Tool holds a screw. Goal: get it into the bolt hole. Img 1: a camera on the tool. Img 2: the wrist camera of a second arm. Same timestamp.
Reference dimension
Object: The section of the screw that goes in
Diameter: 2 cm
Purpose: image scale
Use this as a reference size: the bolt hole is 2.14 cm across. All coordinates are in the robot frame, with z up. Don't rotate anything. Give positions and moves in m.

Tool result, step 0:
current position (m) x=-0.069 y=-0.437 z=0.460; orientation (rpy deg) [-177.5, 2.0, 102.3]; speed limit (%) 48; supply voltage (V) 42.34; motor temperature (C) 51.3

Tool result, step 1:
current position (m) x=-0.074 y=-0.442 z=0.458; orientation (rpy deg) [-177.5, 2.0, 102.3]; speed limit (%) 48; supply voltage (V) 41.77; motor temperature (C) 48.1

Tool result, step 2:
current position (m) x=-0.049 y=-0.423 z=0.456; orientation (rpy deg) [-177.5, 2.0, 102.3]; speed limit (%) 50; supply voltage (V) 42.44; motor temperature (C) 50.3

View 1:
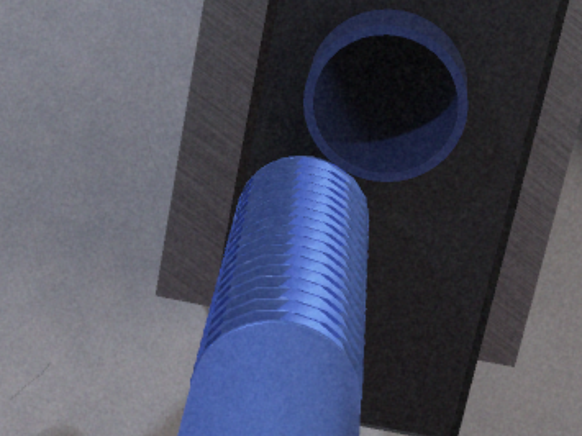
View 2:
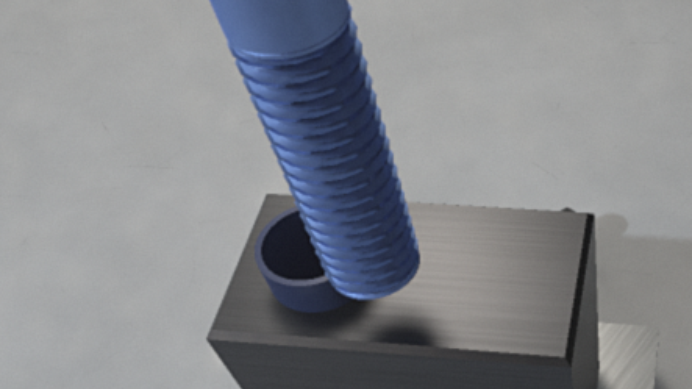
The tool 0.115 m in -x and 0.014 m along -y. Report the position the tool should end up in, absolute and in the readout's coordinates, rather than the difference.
x=-0.164 y=-0.437 z=0.456

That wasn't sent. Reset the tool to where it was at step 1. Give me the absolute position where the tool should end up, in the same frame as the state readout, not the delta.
x=-0.074 y=-0.442 z=0.458
